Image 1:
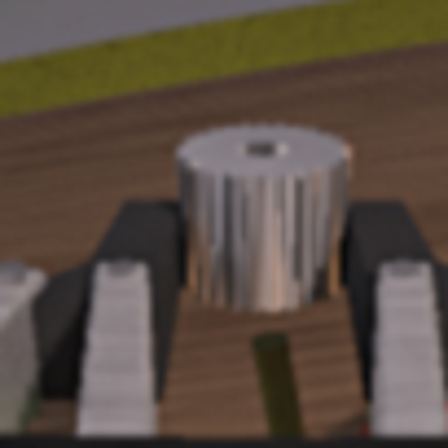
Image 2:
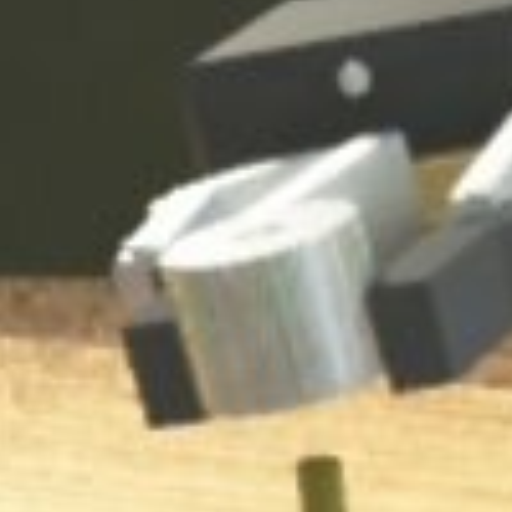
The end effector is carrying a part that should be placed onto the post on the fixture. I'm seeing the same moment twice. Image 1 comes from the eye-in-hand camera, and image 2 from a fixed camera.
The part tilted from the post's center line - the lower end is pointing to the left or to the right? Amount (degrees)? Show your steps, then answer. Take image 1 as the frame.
Lower end at (263, 275)
20 mm back along its center line: (263, 159)
If it were straight, that would be at (242, 160)
The difference has a component of 21.2 px to the right
At about 6.39 px/mm, that's 21.2 / 6.39 = 3.3 mm
Its rear end leans asin(3.3 / 20) = 9° that way, so its lower end points to the left
=> Left, 9 deg
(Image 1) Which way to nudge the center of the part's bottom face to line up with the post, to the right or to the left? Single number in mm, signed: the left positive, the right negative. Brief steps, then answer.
Lower end at (263, 275), post at (269, 340)
Gap along the axis ≈ 11.7 mm
Pushed straight on, it lands at (275, 337)
Its miss has a component of 6.1 px to the right
Scale that way ≈ 5.94 px/mm
Offset = 6.1 / 5.94 = 1.0 mm
=> 1.0
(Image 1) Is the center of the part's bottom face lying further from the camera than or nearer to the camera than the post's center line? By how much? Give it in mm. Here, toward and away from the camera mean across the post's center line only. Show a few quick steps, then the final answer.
Image 1: lower end at (263, 275), post at (269, 340)
Image 2: lower end at (300, 383), post at (318, 462)
Let g be the gap along the axis, d the offset away from image 1's camera, and s the offset to the right in image 1
s ≈ 1.0 mm
In image 1 it looks 10.6 mm out along the axis: 0.88 g + 0.48 d = 10.6
In image 2 it looks 11.0 mm out along the axis: 0.94 g - 0.32 d + 0.1 s = 11.0
Solving: g = 11.8 mm, d = 0.5 mm
=> Further, 0.5 mm
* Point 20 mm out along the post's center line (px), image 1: (248, 231)
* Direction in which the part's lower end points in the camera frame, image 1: [0.00, 0.92, 0.39]
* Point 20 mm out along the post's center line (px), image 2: (302, 324)
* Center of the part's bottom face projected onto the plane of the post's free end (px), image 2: (309, 464)
